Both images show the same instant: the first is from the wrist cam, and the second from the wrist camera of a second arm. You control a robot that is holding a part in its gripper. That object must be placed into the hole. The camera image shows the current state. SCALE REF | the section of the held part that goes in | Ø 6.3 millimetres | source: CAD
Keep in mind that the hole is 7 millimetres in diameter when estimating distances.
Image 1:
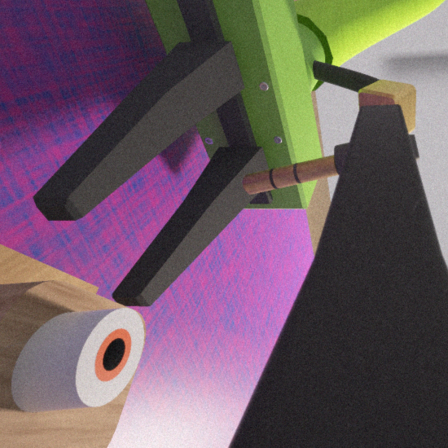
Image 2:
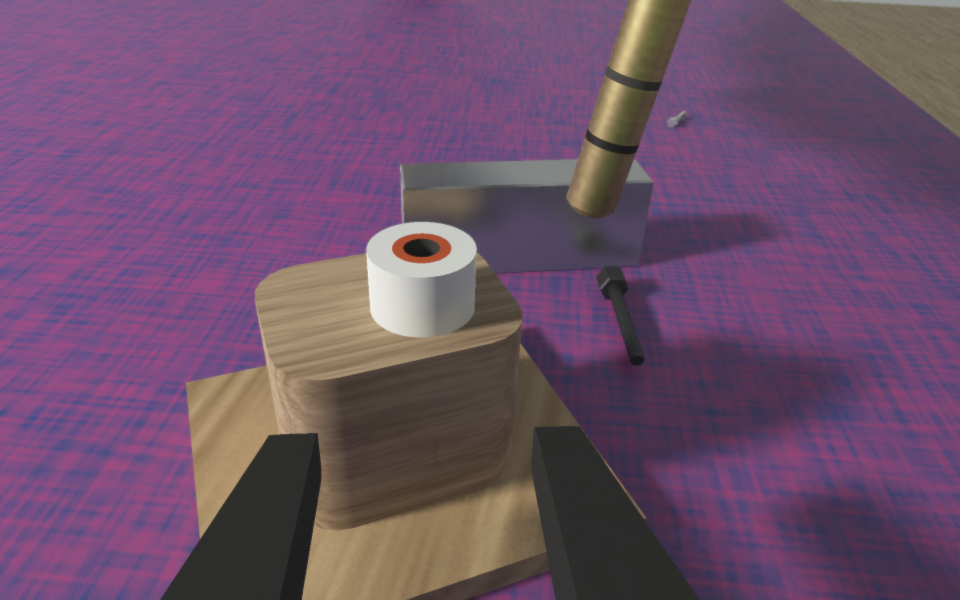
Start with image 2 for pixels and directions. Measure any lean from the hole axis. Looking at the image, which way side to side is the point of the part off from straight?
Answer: Left

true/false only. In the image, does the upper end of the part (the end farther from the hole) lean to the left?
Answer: false

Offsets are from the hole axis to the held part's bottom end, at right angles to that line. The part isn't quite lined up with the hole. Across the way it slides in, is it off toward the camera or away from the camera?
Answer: toward

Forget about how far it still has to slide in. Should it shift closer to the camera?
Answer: No

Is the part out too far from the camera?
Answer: No

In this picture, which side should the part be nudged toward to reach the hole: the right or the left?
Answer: It should be nudged toward the left.

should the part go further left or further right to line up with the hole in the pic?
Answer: further left

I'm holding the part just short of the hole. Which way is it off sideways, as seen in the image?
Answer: Right.
